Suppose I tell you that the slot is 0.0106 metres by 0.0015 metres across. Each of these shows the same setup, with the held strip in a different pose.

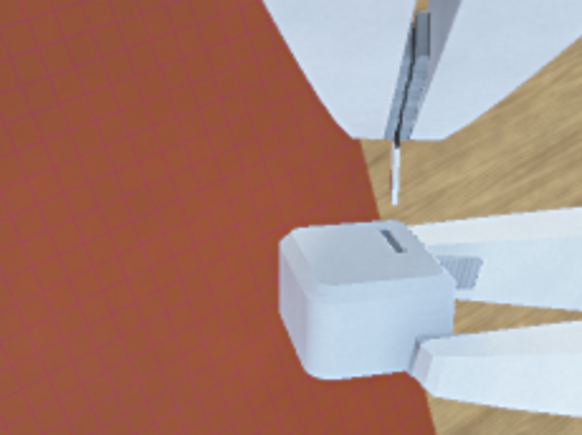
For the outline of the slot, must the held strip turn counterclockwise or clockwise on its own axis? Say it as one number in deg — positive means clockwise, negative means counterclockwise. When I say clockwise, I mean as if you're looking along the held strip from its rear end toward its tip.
-16.0
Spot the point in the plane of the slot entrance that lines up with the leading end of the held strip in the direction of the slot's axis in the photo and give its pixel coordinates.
x=391, y=239

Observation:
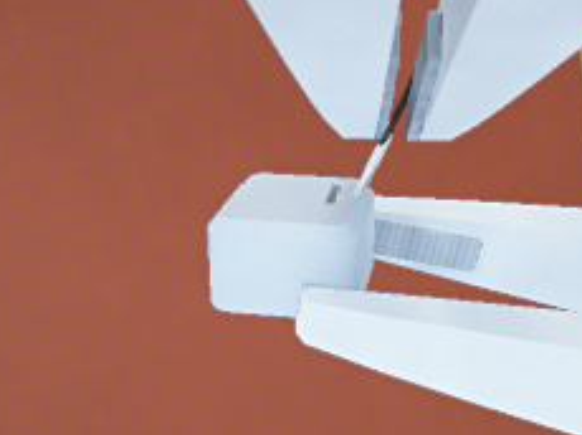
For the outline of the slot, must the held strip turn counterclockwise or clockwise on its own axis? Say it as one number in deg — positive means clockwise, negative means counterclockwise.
-5.7
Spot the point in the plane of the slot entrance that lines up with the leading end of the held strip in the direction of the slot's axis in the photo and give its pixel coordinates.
x=361, y=197

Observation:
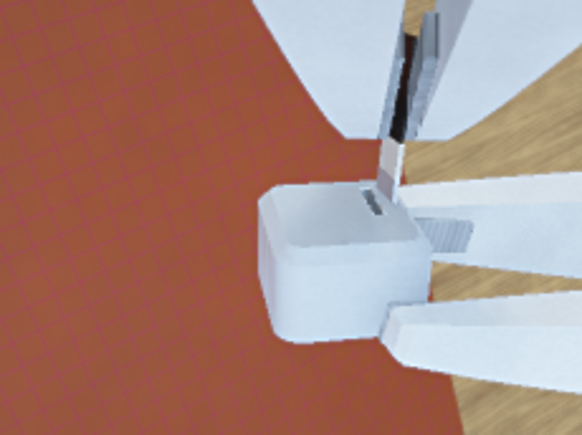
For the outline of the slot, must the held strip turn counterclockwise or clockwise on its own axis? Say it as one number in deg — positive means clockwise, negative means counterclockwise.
0.6
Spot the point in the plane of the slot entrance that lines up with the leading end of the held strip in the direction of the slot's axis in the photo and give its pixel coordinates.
x=385, y=199

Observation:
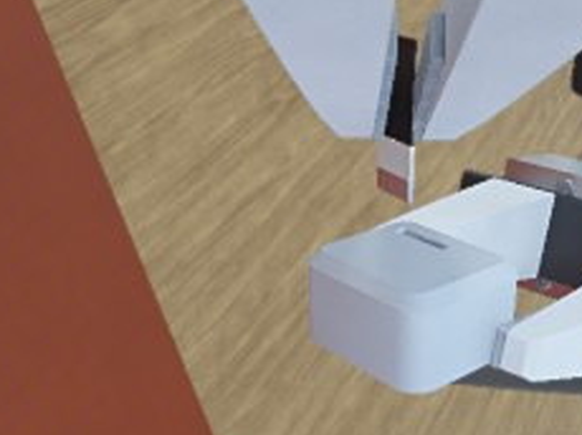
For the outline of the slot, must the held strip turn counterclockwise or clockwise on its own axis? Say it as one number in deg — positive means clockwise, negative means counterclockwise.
-10.7
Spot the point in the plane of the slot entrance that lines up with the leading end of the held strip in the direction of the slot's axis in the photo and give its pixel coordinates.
x=393, y=229

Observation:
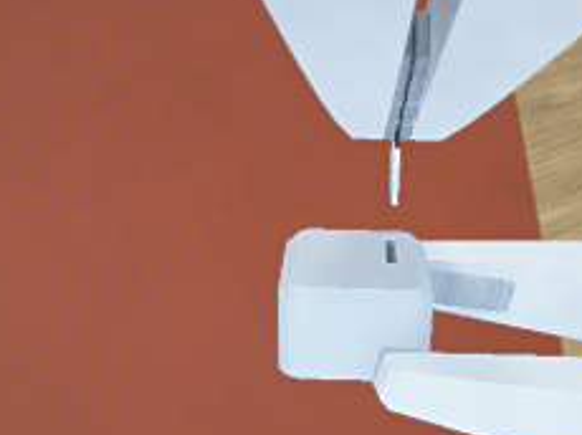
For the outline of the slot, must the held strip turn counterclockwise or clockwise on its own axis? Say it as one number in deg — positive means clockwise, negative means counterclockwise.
0.0
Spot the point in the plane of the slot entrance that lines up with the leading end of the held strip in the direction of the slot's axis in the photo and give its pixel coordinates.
x=390, y=250

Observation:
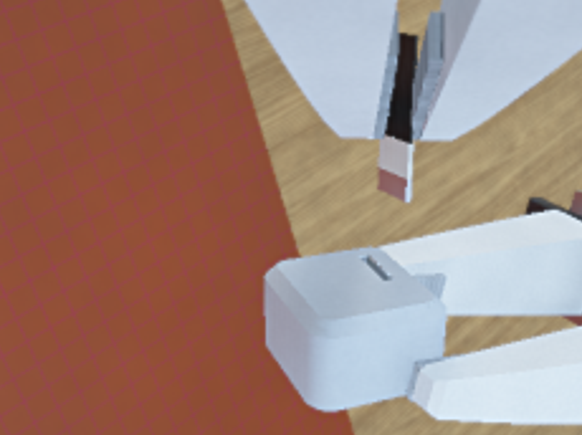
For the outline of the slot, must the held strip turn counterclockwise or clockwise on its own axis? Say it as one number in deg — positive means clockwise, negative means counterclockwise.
2.3
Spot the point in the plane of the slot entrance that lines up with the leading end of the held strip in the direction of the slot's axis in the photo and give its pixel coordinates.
x=389, y=275
